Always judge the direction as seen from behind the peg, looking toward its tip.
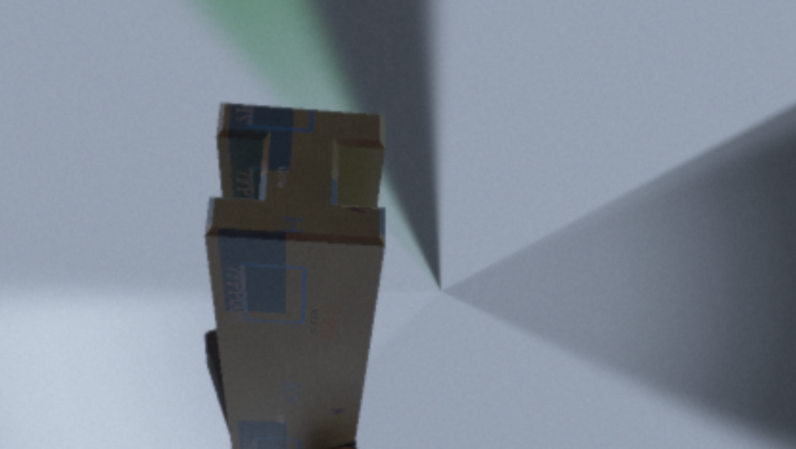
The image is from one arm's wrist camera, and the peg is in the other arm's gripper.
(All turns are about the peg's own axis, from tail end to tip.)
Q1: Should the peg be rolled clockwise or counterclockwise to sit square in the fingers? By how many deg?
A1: Clockwise, 21°

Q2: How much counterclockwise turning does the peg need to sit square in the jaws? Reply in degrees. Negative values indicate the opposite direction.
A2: -21
